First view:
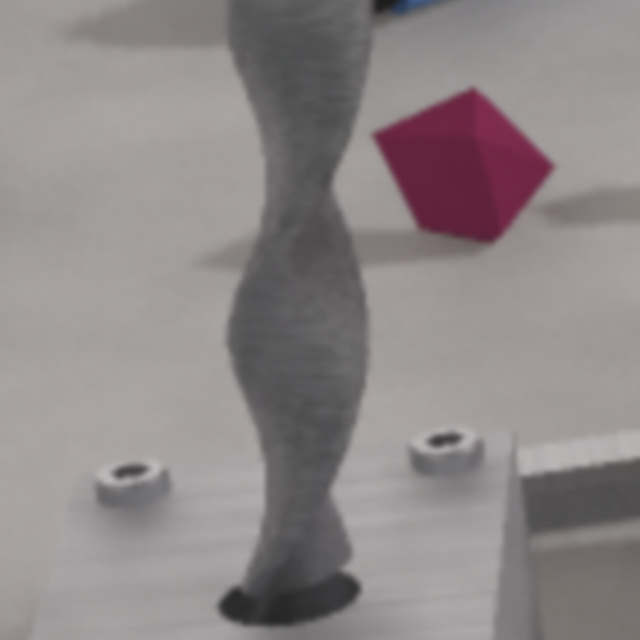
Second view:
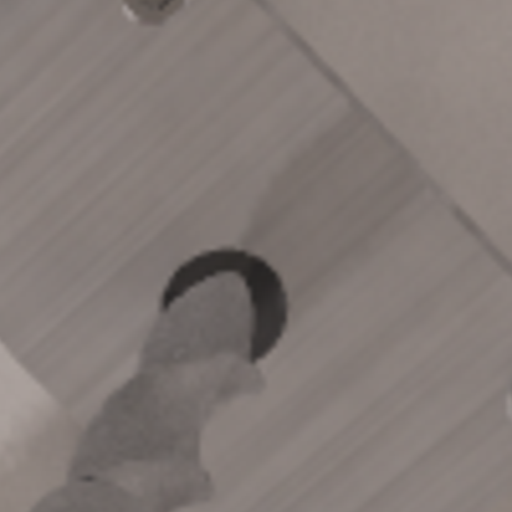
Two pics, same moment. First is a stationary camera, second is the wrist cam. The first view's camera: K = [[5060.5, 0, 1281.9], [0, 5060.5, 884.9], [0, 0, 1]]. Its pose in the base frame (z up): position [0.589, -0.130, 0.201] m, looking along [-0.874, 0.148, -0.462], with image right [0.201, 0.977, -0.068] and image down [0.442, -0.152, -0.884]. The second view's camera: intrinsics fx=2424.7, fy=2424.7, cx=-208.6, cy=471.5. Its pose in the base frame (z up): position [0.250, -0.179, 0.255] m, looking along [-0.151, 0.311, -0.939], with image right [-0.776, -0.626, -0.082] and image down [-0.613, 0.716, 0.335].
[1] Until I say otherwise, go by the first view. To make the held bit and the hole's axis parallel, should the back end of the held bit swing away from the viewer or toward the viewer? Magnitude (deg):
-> Away, 11°
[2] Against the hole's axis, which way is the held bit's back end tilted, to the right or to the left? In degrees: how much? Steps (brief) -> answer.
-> Leading end at [296, 569]
30 mm back along its center line: [297, 254]
If it were straight, that would be at [238, 229]
The difference has a component of 54.4 px to the right
At about 12.67 px/mm, that's 54.4 / 12.67 = 4.3 mm
Its back end leans asin(4.3 / 30) = 8° that way, so its leading end points to the left
Final answer: Right, 8°
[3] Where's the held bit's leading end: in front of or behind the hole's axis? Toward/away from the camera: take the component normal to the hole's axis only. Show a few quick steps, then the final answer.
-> The first view: leading end at [296, 569], hole at [289, 597]
The second view: leading end at [225, 328], hole at [223, 310]
Let g be the gap along the axis, d the offset away from the first view's camera, and s the offset to the right in the first view
s ≈ 1.0 mm
In the first view it looks 2.1 mm out along the axis: 0.92 g + 0.39 d = 2.1
In the second view it looks 1.7 mm out along the axis: 0.29 g + 0.8 d + 0.53 s = 1.7
Solving: g = 2.0 mm, d = 0.8 mm
Final answer: Behind
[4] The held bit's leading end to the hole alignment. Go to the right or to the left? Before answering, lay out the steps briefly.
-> Leading end at [296, 569], hole at [289, 597]
Gap along the axis ≈ 2.0 mm
Pushed straight in, it lands at [300, 591]
Its miss has a component of 11.7 px to the right
Scale that way ≈ 12.19 px/mm
Offset = 11.7 / 12.19 = 1.0 mm
Final answer: Left
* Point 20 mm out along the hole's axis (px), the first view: [250, 373]
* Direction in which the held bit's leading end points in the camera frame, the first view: [-0.12, 0.80, 0.58]
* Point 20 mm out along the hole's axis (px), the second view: [243, 373]
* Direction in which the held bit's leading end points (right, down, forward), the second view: [0.31, -0.32, 0.89]
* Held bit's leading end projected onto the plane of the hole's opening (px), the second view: [223, 322]
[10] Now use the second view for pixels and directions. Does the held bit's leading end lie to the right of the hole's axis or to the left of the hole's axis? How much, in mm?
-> Left, 0.4 mm
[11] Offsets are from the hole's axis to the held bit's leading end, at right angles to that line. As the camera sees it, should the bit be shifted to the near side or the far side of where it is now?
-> the near side
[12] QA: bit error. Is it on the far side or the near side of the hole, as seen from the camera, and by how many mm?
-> Far side, 1.2 mm
